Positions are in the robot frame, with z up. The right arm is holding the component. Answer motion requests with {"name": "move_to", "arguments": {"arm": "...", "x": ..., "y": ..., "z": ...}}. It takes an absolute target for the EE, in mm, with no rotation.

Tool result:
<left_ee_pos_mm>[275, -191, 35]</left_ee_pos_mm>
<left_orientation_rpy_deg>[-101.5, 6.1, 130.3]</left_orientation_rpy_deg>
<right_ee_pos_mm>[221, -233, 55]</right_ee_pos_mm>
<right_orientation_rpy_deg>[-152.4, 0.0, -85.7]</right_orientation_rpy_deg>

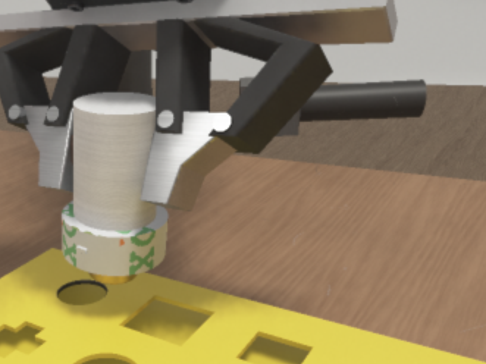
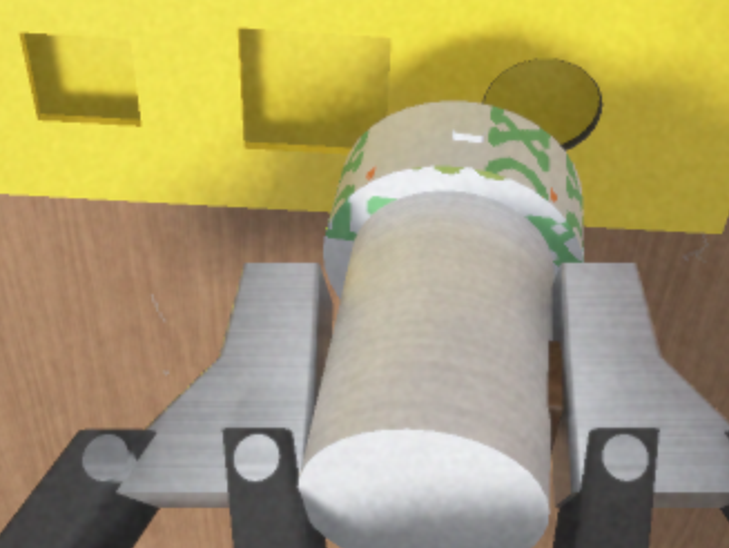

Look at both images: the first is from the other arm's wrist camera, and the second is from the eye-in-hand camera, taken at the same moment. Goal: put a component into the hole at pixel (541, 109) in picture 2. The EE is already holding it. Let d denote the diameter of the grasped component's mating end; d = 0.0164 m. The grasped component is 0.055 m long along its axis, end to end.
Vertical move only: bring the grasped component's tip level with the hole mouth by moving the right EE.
{"name": "move_to", "arguments": {"arm": "right", "x": 221, "y": -233, "z": 46}}
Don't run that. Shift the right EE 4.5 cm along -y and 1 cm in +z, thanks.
{"name": "move_to", "arguments": {"arm": "right", "x": 221, "y": -278, "z": 65}}
